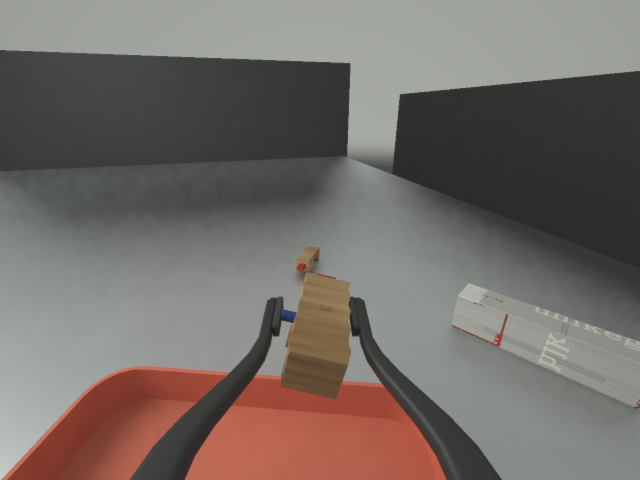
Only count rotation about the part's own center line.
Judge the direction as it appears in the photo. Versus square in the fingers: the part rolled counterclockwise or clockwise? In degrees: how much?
12° clockwise

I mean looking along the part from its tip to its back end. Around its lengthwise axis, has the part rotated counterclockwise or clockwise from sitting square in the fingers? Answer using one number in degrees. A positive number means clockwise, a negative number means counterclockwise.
-12

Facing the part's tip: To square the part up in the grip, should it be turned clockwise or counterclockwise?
Clockwise

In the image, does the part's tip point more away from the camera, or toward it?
Away
